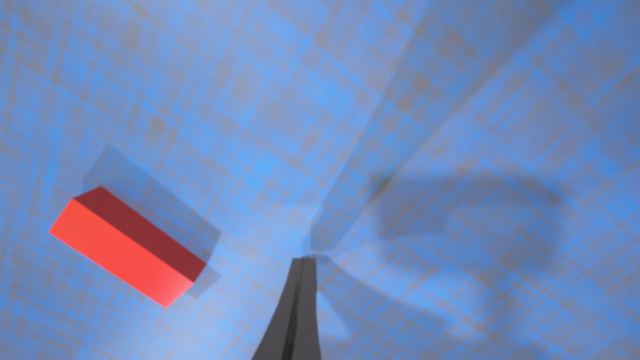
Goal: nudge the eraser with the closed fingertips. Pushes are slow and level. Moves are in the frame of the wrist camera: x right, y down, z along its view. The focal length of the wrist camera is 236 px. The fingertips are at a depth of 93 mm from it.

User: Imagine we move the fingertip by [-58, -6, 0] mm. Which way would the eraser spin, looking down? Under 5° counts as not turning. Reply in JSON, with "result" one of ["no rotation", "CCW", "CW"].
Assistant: {"result": "CW"}

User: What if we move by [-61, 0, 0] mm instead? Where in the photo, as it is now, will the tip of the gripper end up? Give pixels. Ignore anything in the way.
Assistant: [151, 269]

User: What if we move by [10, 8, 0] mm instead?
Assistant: [330, 289]
